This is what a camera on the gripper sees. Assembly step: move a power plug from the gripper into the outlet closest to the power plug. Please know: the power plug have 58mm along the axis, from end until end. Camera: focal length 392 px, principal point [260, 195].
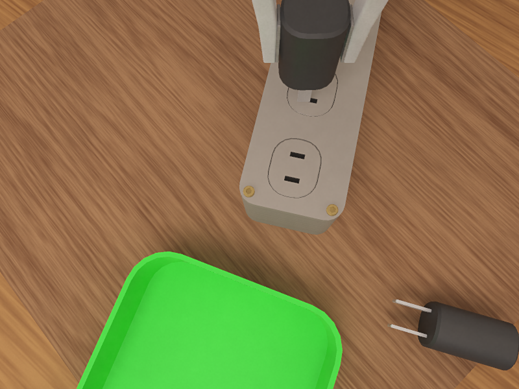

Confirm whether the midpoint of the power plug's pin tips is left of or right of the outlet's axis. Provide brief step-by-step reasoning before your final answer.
Tip at [303, 89], outlet at [312, 89]
Gap along the axis ≈ 1.3 mm
Pushed straight in, it lands at [302, 90]
Its miss has a component of 9.2 px left
Scale that way ≈ 1.96 px/mm
Offset = 9.2 / 1.96 = 4.7 mm
Final answer: Left
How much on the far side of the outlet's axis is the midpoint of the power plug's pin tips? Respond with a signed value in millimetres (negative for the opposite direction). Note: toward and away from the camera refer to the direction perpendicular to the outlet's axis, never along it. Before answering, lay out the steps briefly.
Tip at [303, 89], outlet at [312, 89]
Gap along the axis ≈ 1.3 mm
Pushed straight in, it lands at [302, 90]
Its miss has a component of 3.2 px towards the camera
Scale that way ≈ 1.76 px/mm
Offset = 3.2 / 1.76 = 1.8 mm
Final answer: -1.8
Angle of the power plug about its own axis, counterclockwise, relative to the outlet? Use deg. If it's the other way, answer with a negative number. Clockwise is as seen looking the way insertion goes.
+13
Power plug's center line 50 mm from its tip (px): [313, 23]
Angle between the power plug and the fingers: 6°
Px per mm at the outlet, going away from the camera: 1.8
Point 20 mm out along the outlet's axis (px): [317, 66]
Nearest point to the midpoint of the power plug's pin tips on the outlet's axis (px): [312, 87]
